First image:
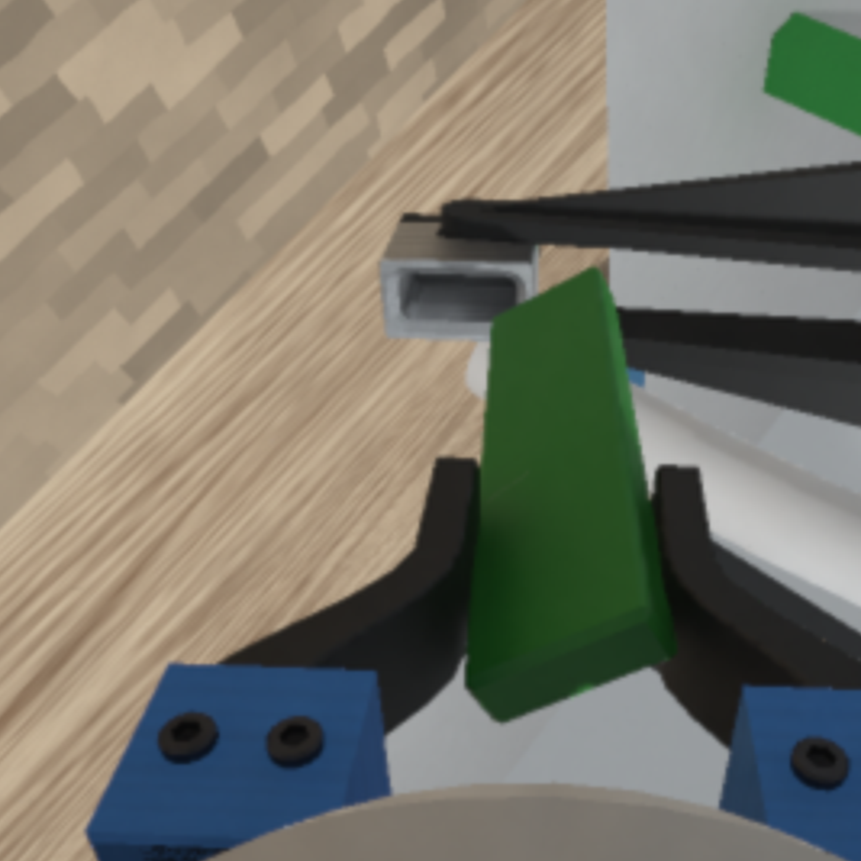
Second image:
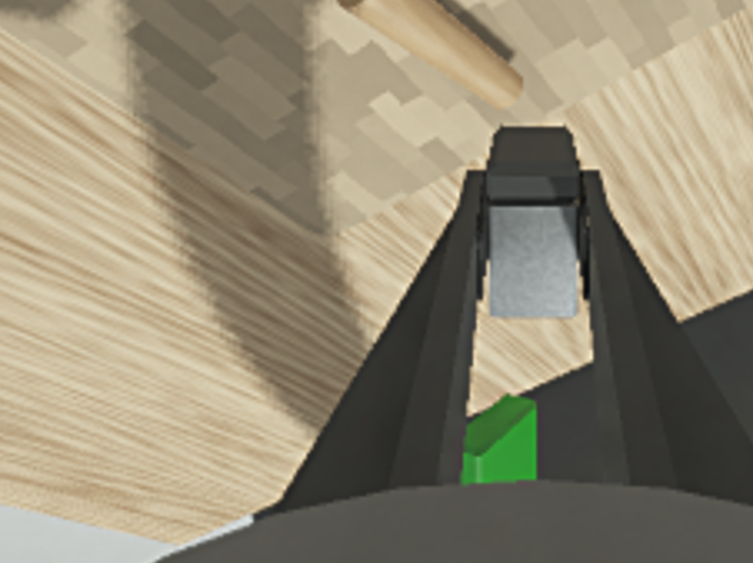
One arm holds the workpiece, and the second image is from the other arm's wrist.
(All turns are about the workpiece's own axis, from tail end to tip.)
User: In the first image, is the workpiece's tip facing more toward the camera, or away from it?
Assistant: Away
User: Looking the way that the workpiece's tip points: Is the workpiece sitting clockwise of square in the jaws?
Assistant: No
